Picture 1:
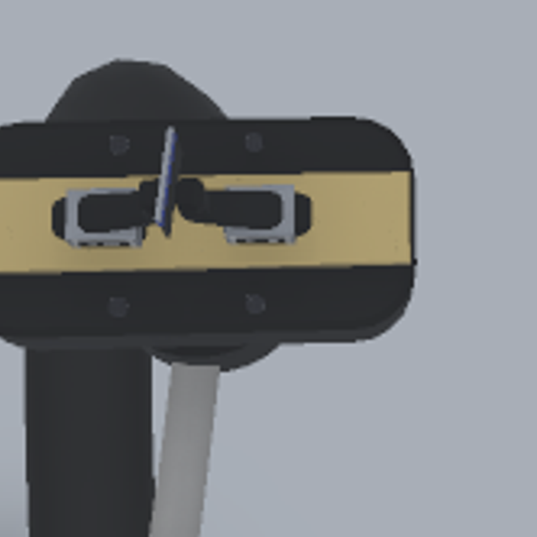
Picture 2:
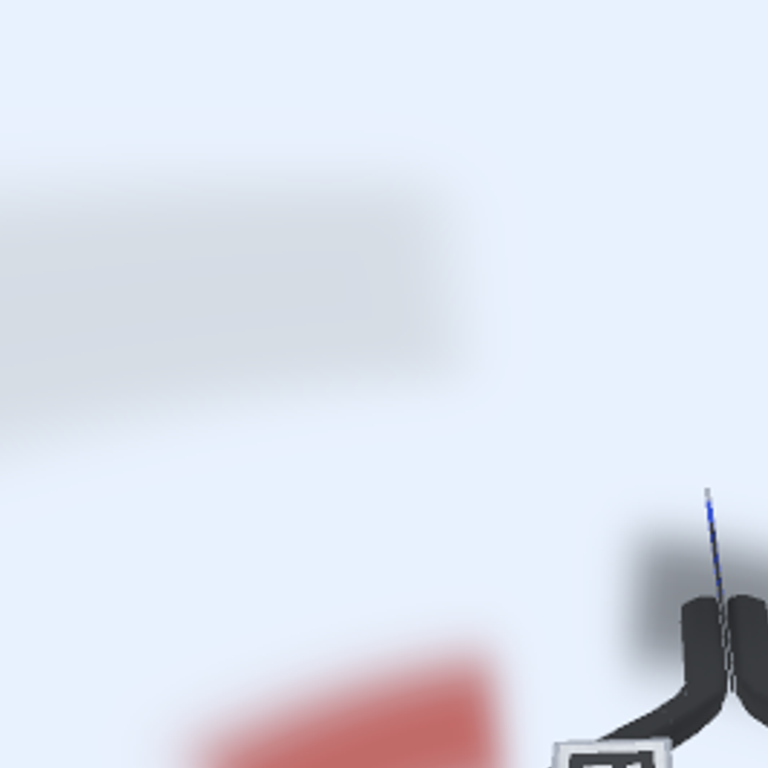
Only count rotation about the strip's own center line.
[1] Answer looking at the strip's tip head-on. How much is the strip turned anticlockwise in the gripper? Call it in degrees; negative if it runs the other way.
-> -8
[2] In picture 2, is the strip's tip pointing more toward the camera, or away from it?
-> away
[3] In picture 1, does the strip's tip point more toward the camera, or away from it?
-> toward
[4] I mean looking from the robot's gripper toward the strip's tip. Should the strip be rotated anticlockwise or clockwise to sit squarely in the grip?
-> clockwise
